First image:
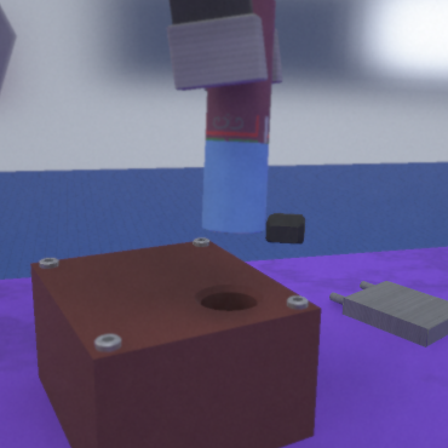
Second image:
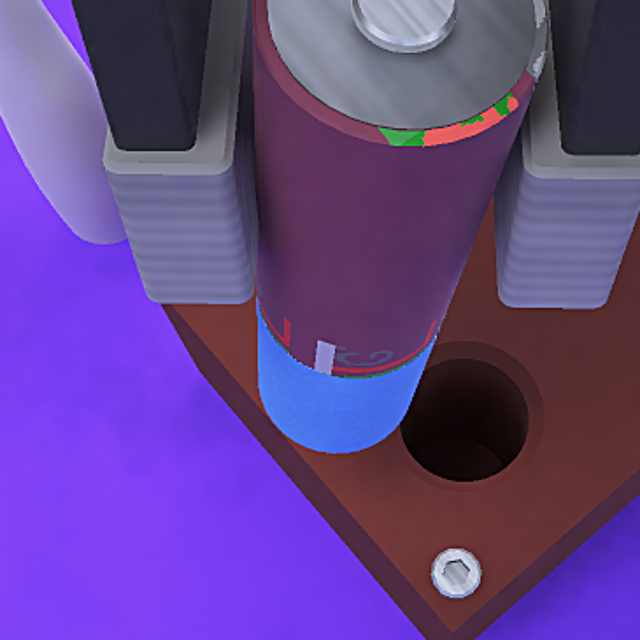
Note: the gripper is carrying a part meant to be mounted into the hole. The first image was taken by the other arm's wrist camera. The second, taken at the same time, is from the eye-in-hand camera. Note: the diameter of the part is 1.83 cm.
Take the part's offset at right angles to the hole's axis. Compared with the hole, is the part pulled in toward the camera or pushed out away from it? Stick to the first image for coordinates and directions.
Pulled in

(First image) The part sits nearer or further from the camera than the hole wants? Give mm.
Nearer, 16.6 mm.

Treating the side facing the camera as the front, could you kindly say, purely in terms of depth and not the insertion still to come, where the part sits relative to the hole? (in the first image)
In front of it

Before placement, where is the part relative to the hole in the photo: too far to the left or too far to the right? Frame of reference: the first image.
It's too far to the right.

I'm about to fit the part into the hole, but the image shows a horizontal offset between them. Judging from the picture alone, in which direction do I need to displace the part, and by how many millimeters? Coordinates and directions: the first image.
Left, 0.9 mm.

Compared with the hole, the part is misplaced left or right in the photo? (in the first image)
Right

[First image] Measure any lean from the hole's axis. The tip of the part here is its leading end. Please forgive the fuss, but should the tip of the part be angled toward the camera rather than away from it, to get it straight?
No

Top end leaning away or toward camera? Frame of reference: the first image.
away
